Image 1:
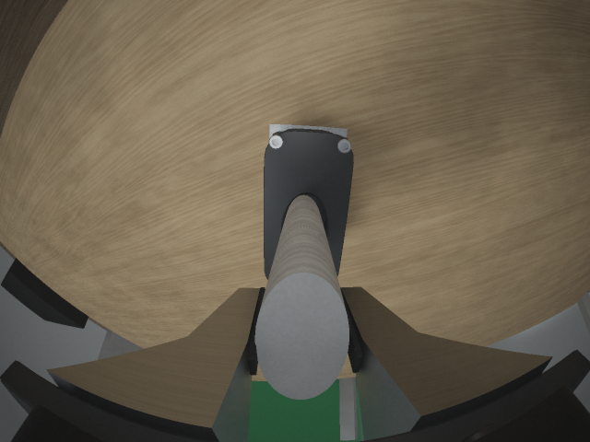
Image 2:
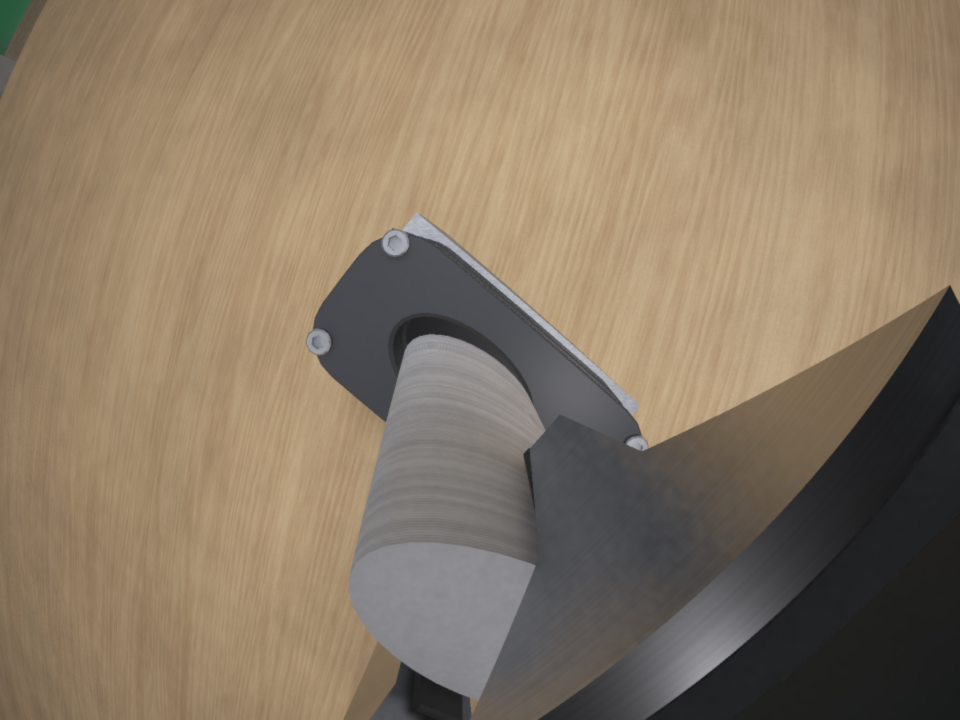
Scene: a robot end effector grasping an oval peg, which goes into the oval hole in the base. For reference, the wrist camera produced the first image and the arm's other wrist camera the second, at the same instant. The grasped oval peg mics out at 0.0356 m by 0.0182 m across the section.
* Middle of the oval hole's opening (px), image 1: (304, 231)
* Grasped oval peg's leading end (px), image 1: (303, 231)
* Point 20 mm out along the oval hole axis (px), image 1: (305, 251)
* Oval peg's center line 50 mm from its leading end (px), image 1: (302, 282)
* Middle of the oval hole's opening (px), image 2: (461, 380)
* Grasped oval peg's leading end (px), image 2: (470, 389)
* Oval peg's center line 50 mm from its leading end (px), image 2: (490, 501)
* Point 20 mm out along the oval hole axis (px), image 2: (453, 403)
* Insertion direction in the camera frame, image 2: [0.04, -0.19, 0.98]
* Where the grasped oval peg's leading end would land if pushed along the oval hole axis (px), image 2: (472, 384)
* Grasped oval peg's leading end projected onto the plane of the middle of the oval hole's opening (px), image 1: (302, 227)
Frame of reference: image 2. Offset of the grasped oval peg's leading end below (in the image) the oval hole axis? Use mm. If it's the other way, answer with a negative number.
0.9
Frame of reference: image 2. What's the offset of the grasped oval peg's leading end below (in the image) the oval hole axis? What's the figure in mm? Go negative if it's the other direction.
0.9
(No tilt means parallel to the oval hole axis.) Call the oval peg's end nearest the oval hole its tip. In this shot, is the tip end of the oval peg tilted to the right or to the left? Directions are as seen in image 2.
It's tilted to the left.
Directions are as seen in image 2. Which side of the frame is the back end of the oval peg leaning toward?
Right
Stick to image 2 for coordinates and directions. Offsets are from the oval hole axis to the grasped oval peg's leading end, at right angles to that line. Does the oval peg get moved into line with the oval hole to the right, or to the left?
left
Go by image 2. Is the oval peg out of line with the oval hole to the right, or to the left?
right
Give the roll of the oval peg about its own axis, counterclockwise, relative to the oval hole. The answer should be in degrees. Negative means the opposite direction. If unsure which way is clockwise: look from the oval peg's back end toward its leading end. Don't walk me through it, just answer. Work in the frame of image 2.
2
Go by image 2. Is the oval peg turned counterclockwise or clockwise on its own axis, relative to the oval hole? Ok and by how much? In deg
Counterclockwise, 2 deg
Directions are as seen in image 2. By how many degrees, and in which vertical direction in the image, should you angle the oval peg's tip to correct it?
4° down
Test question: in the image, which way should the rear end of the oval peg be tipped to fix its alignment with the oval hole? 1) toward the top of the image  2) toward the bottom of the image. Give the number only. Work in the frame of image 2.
1
